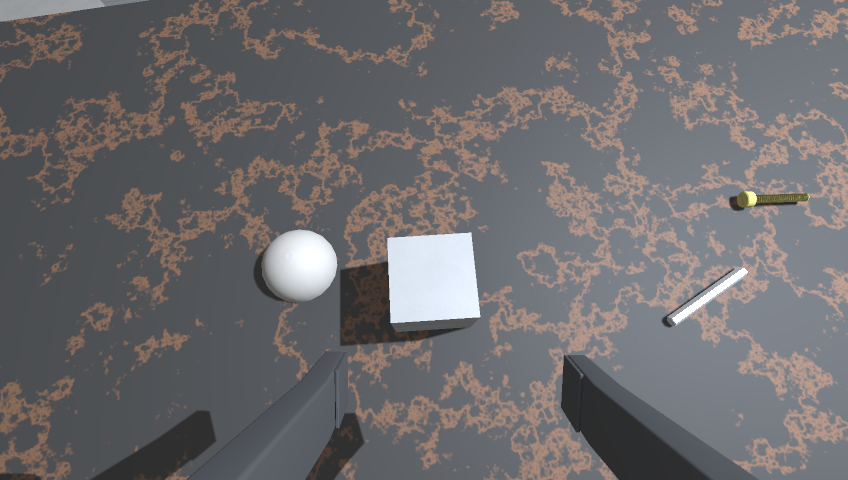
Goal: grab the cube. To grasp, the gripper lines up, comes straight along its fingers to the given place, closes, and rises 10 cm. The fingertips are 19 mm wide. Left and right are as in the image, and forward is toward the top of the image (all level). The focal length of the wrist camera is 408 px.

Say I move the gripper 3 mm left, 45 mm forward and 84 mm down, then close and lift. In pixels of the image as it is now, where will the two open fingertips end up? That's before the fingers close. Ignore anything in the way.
(374, 292) and (502, 294)

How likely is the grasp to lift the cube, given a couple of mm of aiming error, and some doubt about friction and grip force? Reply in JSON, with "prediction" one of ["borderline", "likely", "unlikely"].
{"prediction": "likely"}

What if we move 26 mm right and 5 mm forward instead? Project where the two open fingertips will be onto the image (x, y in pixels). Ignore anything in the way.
(424, 361) and (636, 364)

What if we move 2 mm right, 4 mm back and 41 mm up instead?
(323, 399) and (628, 404)

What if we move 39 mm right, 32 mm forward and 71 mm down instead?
(448, 312) and (586, 314)
